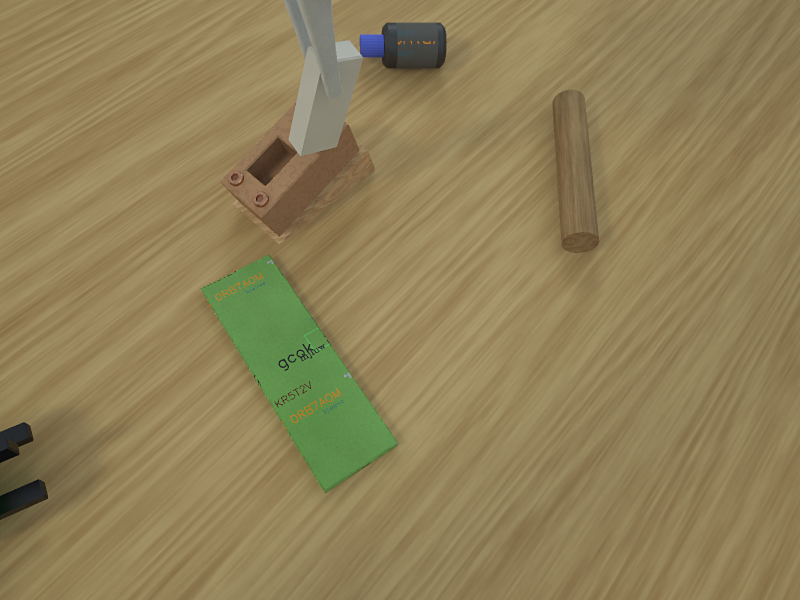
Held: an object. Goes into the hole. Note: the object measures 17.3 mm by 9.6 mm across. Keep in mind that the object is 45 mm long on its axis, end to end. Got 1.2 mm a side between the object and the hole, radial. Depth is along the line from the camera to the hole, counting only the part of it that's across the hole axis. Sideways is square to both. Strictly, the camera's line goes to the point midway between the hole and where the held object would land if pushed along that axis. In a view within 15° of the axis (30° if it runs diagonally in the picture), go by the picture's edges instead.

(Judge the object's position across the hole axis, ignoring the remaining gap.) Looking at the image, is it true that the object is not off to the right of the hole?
No
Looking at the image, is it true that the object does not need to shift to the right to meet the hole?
Yes
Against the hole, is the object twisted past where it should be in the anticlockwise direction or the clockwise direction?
clockwise
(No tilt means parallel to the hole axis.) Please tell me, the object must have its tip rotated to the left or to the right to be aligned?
To the right.
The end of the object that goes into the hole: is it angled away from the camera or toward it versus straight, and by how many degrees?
Toward the camera, 2°
